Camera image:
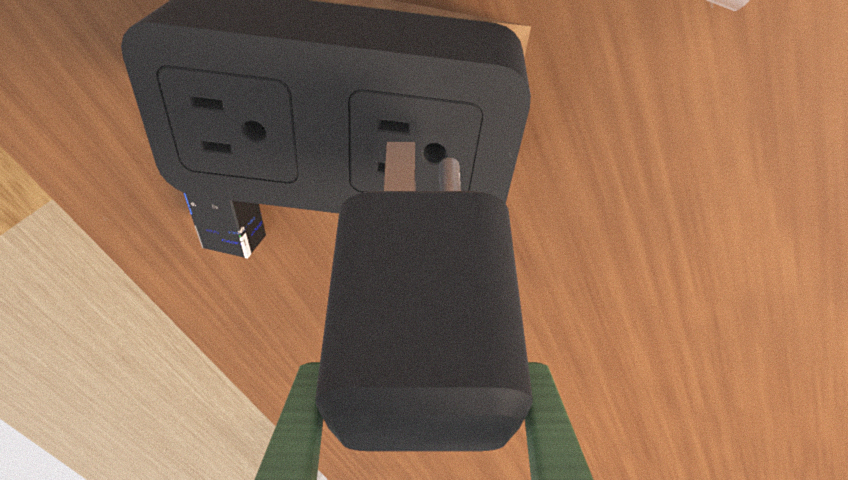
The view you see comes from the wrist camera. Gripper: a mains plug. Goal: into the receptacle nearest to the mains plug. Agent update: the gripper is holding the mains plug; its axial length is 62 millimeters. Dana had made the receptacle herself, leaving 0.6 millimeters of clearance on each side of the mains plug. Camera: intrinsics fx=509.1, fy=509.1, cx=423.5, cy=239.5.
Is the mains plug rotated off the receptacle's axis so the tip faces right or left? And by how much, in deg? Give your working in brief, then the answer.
Tip at (424, 163)
50 mm back along its center line: (424, 366)
If it were straight, that would be at (398, 333)
The difference has a component of 32.5 px right
At about 5.91 px/mm, that's 32.5 / 5.91 = 5.5 mm
Its rear end leans asin(5.5 / 50) = 6° that way, so its tip points left
=> left, 6 deg

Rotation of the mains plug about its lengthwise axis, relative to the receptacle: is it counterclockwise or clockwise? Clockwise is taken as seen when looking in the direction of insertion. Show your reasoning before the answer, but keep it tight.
Across its tip, its midline runs from (389, 163) to (458, 163)
Matched to the receptacle, that would run from (389, 161) to (458, 165)
So it's rolled about 5° counterclockwise
=> counterclockwise

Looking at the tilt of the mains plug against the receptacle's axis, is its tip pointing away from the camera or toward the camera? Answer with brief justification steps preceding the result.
Tip at (424, 163)
50 mm back along its center line: (424, 366)
If it were straight, that would be at (398, 333)
The difference has a component of 35.2 px away from the camera
At about 3.58 px/mm, that's 35.2 / 3.58 = 9.8 mm
Its rear end leans asin(9.8 / 50) = 11° that way, so its tip points toward the camera
=> toward

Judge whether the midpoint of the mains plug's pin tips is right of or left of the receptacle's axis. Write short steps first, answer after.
Tip at (424, 163), receptacle at (412, 151)
Gap along the axis ≈ 12.3 mm
Pushed straight in, it lands at (427, 137)
Its miss has a component of 13.3 px right
Scale that way ≈ 3.91 px/mm
Offset = 13.3 / 3.91 = 3.4 mm
=> right

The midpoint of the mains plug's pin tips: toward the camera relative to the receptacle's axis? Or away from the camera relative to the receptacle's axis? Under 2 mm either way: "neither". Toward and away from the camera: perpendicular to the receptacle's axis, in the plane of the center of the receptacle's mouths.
toward
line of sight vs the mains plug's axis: 45 deg
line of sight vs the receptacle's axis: 32 deg
